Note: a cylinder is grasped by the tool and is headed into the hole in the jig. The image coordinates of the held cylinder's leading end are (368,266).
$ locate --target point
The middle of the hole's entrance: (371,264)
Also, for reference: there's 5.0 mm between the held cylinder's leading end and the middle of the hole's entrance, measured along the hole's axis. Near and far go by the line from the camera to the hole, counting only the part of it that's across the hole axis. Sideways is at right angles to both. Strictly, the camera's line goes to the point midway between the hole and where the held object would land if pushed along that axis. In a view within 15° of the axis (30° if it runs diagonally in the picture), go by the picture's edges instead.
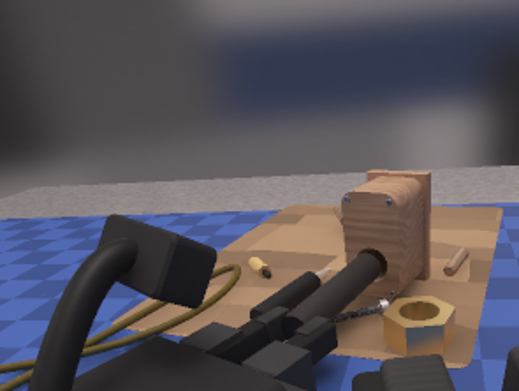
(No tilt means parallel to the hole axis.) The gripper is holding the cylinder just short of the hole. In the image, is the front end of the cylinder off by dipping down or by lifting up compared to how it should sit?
up
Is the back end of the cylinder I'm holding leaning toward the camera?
No.
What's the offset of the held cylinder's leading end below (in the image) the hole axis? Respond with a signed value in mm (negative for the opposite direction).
-0.7
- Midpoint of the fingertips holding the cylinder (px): (304,325)
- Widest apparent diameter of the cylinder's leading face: 29 px
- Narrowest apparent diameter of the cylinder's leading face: 23 px
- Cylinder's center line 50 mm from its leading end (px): (331,299)
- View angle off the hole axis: 36°
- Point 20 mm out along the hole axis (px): (358,275)
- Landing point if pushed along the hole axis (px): (371,263)
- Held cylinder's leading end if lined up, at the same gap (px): (368,267)
